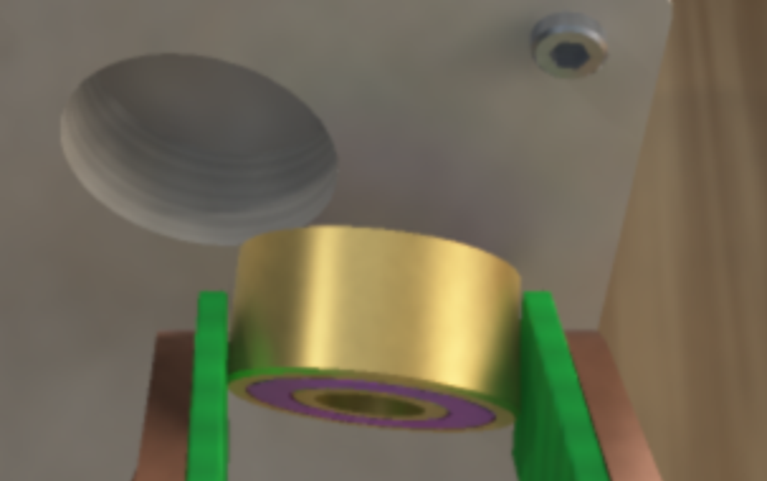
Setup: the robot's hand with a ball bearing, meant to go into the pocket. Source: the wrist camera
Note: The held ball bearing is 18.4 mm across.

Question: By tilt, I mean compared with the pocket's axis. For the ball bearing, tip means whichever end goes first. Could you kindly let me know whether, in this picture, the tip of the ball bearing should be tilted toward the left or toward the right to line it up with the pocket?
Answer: The tip should be tilted toward the right.
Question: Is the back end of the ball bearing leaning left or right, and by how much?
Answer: Right, 3.6°
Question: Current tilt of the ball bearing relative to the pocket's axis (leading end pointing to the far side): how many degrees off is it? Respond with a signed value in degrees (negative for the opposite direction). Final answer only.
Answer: -21.3
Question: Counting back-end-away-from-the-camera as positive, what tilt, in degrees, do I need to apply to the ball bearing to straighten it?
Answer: -21.3 degrees
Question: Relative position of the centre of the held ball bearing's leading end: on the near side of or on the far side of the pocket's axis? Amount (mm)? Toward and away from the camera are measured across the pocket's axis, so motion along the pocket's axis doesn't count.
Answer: Far side, 3 mm
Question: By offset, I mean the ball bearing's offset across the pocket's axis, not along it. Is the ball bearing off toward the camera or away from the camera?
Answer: away from the camera
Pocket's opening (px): [197, 154]
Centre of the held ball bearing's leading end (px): [377, 268]
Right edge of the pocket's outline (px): [337, 180]
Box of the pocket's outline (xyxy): [60, 53, 337, 245]
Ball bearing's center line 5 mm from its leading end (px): [372, 350]
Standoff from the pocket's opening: 4 mm
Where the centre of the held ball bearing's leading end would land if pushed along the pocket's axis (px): [381, 223]
